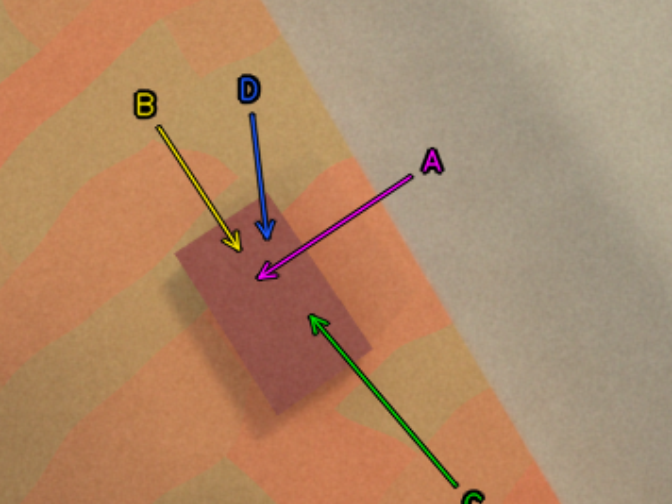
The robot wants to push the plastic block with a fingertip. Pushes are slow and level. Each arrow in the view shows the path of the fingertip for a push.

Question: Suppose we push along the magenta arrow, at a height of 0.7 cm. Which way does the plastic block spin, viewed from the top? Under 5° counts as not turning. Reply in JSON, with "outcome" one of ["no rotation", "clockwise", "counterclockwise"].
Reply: {"outcome": "counterclockwise"}
